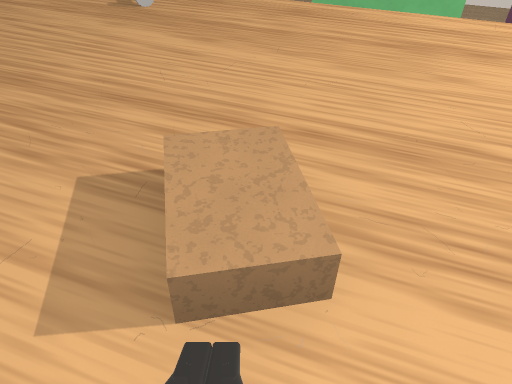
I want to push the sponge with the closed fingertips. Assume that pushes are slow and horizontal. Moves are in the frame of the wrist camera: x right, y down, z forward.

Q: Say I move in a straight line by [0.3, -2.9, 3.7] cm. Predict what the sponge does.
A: It slides along with almost no turn.

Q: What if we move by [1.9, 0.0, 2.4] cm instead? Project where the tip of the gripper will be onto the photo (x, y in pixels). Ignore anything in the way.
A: [275, 337]
